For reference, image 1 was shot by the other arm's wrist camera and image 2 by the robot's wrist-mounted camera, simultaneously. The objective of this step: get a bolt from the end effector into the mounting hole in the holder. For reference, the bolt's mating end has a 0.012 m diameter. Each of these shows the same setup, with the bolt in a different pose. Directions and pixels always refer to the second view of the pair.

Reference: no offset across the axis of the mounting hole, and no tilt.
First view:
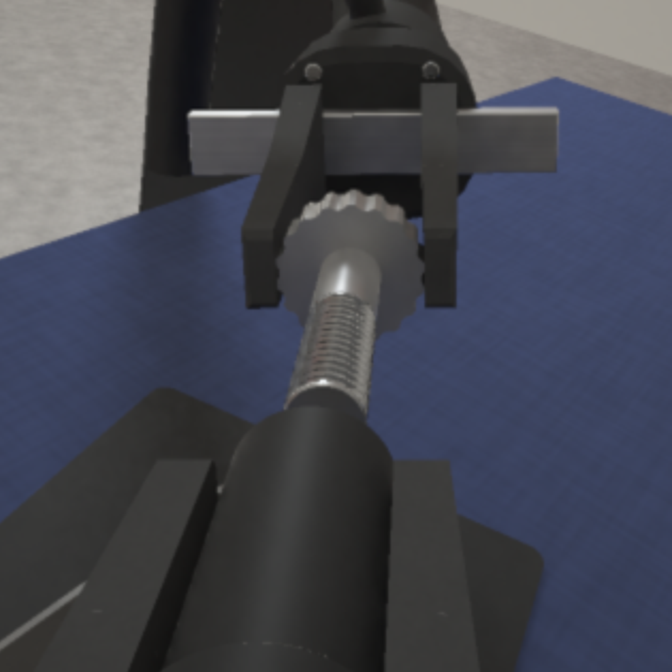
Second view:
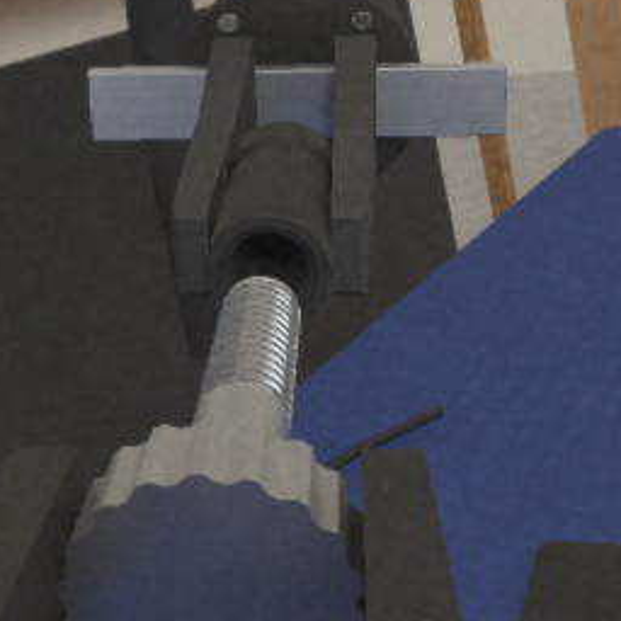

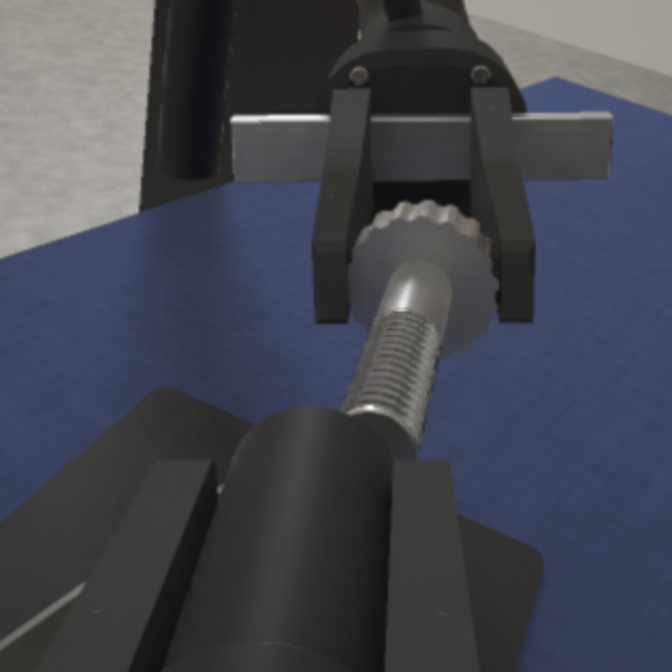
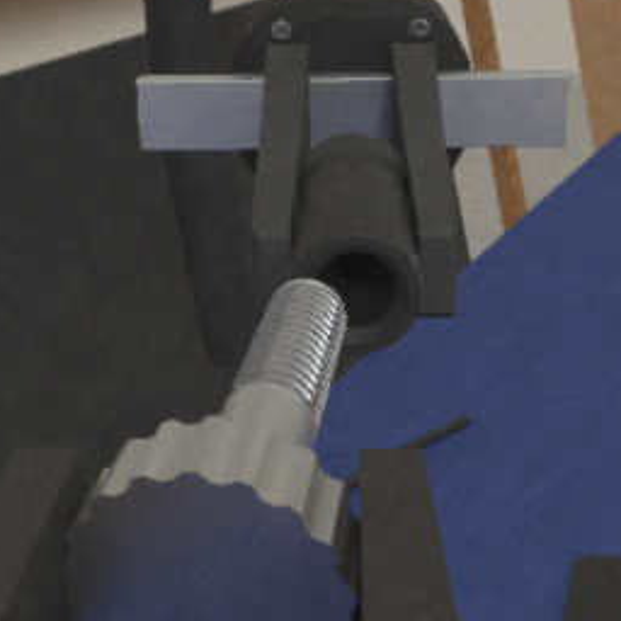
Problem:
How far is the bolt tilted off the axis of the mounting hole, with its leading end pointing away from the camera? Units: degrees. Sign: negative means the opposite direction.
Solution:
-0.2

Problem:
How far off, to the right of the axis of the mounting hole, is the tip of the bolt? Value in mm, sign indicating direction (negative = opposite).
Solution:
-7

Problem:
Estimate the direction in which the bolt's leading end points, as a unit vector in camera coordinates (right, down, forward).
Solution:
[0.17, -0.25, 0.95]

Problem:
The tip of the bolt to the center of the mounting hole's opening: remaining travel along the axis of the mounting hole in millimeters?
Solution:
6 mm
